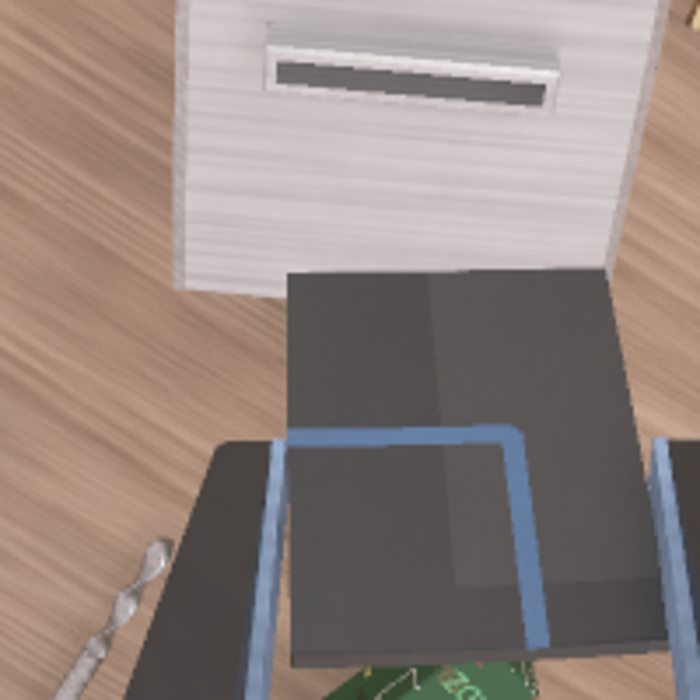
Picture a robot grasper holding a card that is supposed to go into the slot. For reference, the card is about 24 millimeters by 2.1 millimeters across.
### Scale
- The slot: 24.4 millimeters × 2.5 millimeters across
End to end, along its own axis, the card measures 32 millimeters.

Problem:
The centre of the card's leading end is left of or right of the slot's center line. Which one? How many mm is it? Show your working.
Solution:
Leading end at x=446, y=278, slot at x=410, y=84
Gap along the axis ≈ 27.8 mm
Pushed straight in, it lands at x=445, y=79
Its miss has a component of 34.2 px right
Scale that way ≈ 11.1 px/mm
Offset = 34.2 / 11.1 = 3.1 mm
=> 3.1 mm right
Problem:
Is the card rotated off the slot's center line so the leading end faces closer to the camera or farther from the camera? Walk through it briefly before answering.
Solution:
Leading end at x=446, y=278
30 mm back along its center line: x=481, y=629
If it were straight, that would be at x=448, y=590
The difference has a component of 43.9 px farther from the camera
At about 9.71 px/mm, that's 43.9 / 9.71 = 4.5 mm
Its tail end leans asin(4.5 / 30) = 9° that way, so its leading end points closer to the camera
=> closer
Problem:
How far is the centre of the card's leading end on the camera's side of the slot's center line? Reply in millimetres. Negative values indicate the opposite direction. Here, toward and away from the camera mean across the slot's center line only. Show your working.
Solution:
Leading end at x=446, y=278, slot at x=410, y=84
Gap along the axis ≈ 27.8 mm
Pushed straight in, it lands at x=445, y=79
Its miss has a component of 4.8 px closer to the camera
Scale that way ≈ 9.34 px/mm
Offset = 4.8 / 9.34 = 0.5 mm
=> 0.5
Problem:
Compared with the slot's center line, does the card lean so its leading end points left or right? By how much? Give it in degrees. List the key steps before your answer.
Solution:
Leading end at x=446, y=278
30 mm back along its center line: x=481, y=629
If it were straight, that would be at x=448, y=590
The difference has a component of 34.9 px right
At about 16.21 px/mm, that's 34.9 / 16.21 = 2.2 mm
Its tail end leans asin(2.2 / 30) = 4° that way, so its leading end points left
=> 4 degrees left
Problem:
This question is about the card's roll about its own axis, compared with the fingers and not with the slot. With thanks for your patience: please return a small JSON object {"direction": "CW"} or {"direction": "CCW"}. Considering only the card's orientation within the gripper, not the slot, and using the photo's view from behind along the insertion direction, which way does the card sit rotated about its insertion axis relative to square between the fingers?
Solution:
{"direction": "CW"}
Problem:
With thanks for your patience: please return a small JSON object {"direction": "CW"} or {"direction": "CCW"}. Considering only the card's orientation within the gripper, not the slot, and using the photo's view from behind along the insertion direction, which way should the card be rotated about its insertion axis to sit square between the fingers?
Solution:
{"direction": "CCW"}
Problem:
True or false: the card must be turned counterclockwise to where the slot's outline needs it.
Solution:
False
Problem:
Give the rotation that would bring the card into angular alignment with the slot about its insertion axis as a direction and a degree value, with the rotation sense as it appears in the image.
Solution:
clockwise 3 deg
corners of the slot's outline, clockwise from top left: x=276, y=60, x=546, y=84, x=542, y=107, x=275, y=83
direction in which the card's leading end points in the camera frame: [-0.07, -0.63, 0.77]
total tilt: 10 degrees
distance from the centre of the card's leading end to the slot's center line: 3.1 mm
